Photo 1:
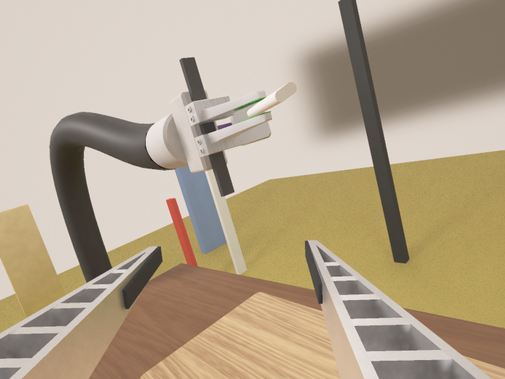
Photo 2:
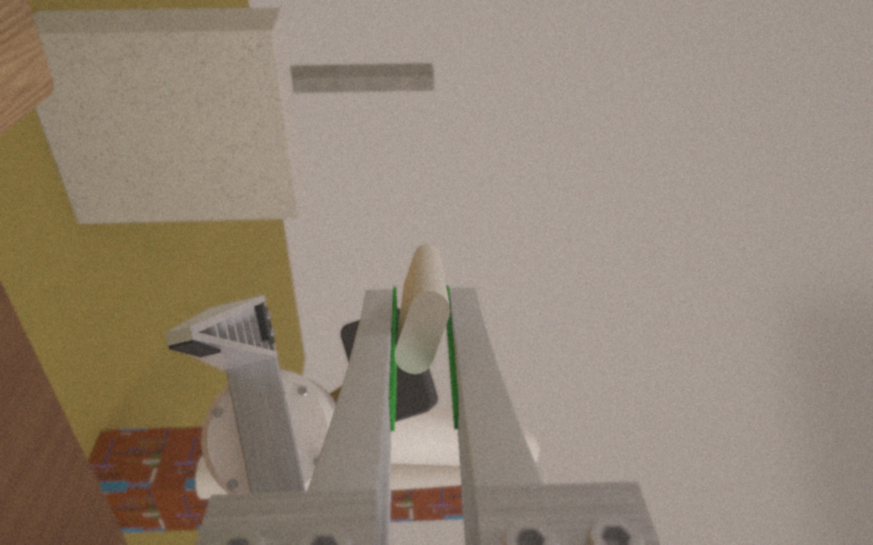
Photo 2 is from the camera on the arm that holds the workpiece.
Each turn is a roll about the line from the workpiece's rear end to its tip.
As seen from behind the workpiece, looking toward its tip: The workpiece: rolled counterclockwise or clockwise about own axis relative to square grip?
Clockwise
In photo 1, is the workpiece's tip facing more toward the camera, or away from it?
Toward
